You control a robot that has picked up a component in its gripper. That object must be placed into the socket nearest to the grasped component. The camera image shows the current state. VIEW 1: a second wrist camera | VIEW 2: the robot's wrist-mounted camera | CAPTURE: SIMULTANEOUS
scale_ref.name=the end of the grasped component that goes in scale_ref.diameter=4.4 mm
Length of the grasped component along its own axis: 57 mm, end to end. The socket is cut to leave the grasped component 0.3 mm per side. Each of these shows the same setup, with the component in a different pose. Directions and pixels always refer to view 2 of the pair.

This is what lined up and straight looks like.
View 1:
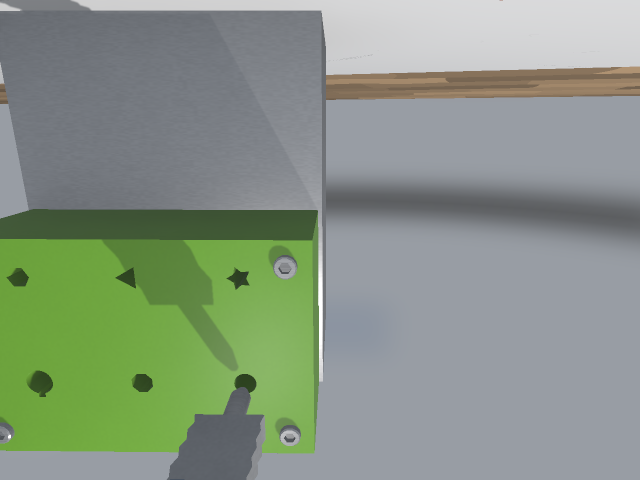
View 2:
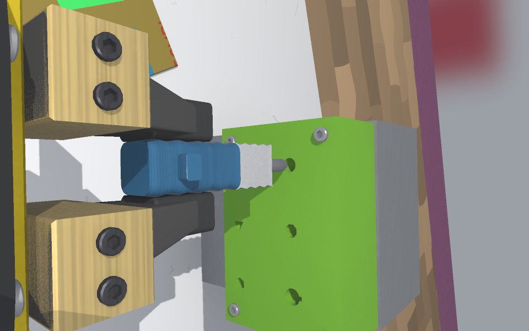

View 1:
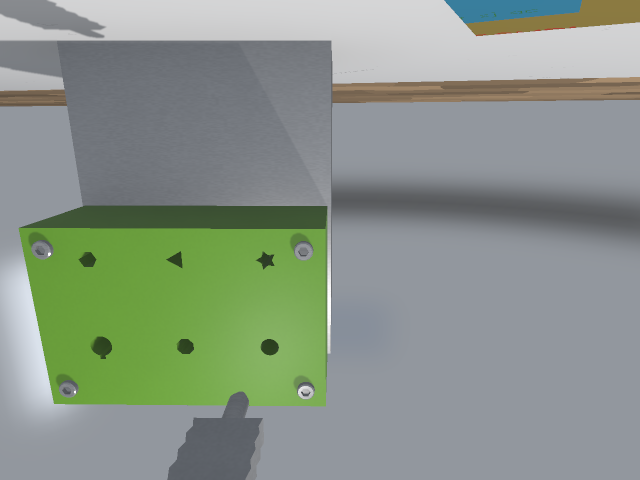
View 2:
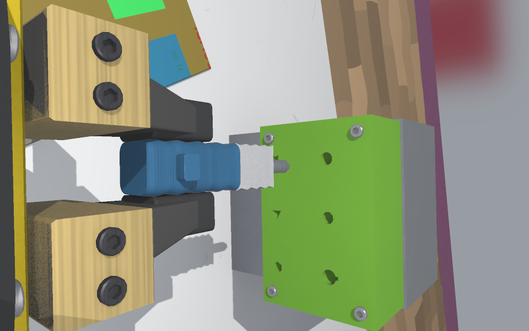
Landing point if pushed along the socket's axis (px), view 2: (322, 165)
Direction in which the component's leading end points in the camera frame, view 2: [0.65, -0.01, 0.76]
